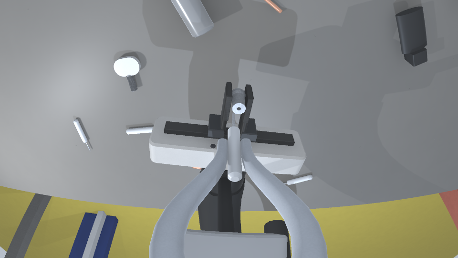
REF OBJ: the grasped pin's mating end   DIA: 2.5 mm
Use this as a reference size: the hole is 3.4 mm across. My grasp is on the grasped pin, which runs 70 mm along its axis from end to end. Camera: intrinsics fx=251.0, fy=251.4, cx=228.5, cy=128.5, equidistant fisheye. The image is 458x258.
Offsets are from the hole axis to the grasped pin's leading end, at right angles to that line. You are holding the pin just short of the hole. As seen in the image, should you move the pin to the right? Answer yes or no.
Yes

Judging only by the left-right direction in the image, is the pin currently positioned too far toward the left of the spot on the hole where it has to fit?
Yes

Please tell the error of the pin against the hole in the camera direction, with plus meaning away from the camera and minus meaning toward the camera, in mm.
-4 mm

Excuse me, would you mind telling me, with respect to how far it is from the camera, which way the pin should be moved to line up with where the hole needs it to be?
Farther from the camera

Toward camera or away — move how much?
4 mm away from the camera.

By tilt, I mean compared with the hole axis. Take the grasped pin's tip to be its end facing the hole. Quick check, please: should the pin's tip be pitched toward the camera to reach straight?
Yes

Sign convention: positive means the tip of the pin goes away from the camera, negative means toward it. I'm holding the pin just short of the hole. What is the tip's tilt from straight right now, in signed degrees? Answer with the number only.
2
